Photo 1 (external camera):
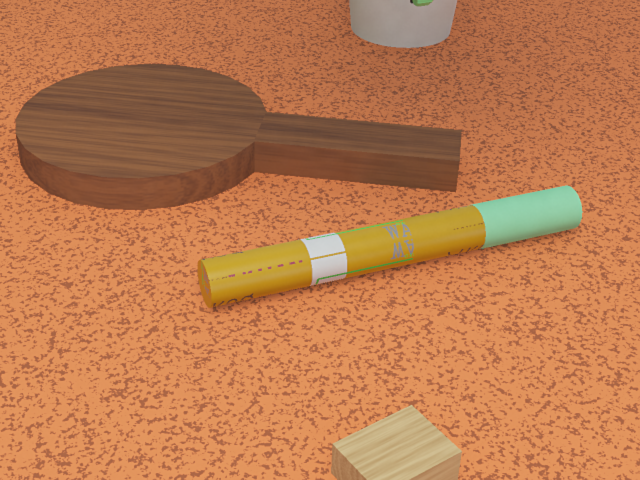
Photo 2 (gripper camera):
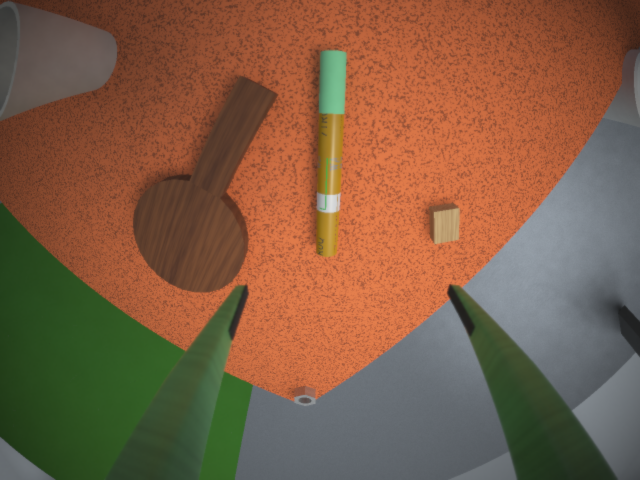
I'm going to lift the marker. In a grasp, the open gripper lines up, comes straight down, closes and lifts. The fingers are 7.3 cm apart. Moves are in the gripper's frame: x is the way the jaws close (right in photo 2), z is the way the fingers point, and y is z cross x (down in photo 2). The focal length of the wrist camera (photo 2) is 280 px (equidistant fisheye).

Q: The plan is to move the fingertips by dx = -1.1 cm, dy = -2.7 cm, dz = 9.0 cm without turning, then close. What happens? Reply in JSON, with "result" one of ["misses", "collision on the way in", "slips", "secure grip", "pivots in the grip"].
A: {"result": "misses"}

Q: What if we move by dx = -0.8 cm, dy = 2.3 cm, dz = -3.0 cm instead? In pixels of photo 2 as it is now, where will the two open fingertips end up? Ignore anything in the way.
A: (218, 394) and (434, 395)

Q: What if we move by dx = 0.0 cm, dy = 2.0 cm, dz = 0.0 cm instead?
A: (255, 328) and (435, 327)

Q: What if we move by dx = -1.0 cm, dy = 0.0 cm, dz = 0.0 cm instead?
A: (223, 287) and (424, 289)

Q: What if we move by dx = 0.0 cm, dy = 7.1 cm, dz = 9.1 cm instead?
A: (288, 290) and (383, 290)

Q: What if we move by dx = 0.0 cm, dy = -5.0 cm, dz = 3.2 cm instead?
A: (256, 133) and (438, 138)

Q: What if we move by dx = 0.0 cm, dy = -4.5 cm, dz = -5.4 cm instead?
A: (108, 260) and (613, 259)

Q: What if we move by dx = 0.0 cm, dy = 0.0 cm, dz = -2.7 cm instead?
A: (228, 344) and (475, 340)

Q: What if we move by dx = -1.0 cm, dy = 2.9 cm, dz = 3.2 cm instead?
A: (251, 295) and (394, 296)
